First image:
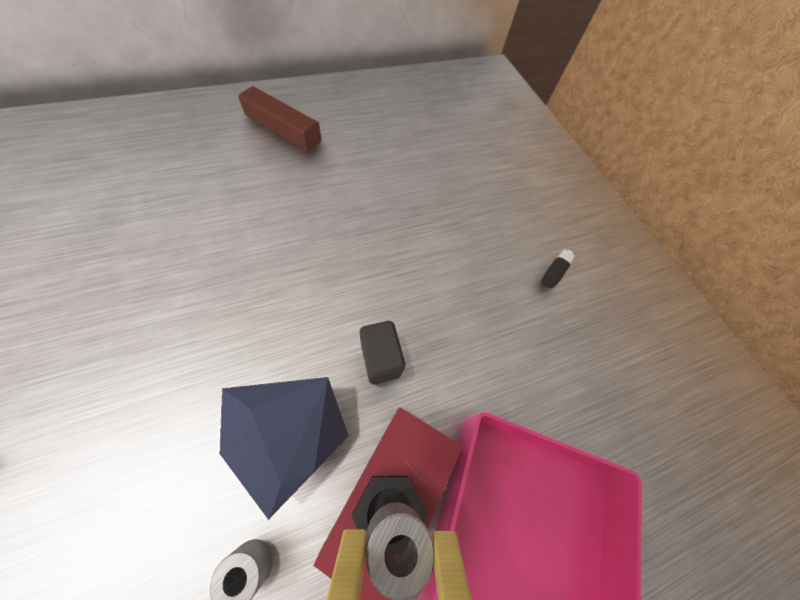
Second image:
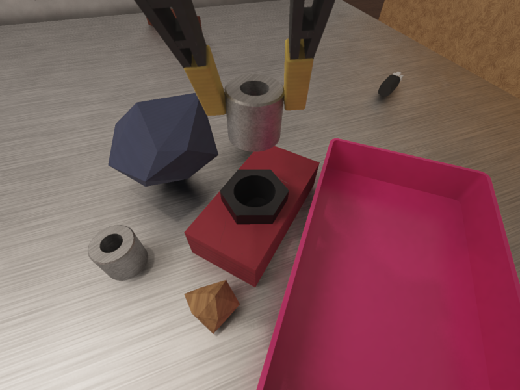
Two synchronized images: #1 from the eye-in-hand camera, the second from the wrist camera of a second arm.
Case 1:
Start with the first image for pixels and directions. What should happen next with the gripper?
It's lined up and straight, so push it straight in.
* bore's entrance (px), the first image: (389, 515)
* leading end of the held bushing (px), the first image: (395, 537)
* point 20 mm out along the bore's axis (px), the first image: (392, 523)
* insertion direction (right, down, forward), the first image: [-0.09, 0.42, 0.90]
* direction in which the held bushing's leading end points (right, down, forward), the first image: [-0.10, 0.42, 0.90]
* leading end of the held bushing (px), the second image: (254, 134)
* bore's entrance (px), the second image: (254, 190)
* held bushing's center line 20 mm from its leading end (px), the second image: (254, 97)
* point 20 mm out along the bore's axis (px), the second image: (254, 168)
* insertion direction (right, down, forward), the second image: [-0.02, 0.62, 0.78]
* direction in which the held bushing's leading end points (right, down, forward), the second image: [-0.03, 0.62, 0.78]
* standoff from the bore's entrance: 43.8 mm
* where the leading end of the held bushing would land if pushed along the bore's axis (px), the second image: (254, 190)
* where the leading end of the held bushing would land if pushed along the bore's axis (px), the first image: (389, 515)
